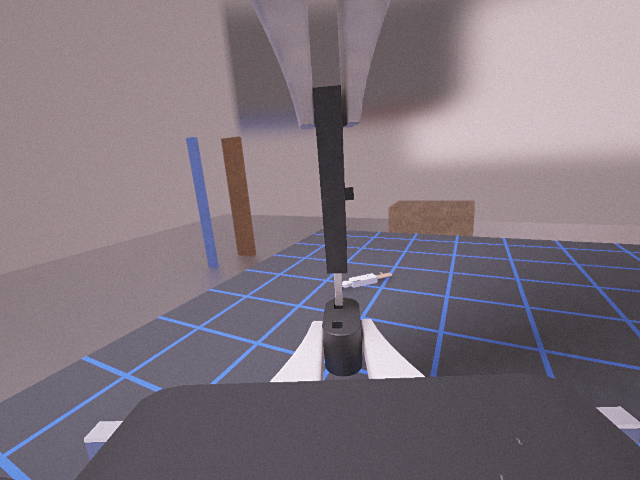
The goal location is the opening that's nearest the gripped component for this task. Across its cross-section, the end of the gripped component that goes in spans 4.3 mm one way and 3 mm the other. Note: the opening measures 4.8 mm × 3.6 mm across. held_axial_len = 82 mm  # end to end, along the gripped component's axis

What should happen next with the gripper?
Shift the gripped component 0.6 mm to the left and 1.8 mm further from the camera. Then push it straight in.

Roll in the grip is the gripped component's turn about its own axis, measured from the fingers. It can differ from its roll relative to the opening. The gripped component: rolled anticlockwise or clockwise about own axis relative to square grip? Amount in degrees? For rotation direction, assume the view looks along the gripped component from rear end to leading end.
Unclear from this view: somewhere between 35 deg clockwise and 11 deg anticlockwise. A closer look or another angle would help.

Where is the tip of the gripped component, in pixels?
(339, 303)

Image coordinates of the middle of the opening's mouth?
(338, 305)

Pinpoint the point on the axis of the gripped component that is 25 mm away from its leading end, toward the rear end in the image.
(336, 246)

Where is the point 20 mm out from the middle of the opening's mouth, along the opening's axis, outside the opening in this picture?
(335, 261)

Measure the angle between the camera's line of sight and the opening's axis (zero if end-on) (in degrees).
63

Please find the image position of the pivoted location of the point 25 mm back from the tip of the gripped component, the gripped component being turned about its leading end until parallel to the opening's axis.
(336, 246)

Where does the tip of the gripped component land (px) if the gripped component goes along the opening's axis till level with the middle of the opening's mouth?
(339, 307)

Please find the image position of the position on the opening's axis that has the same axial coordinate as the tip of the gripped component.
(338, 301)
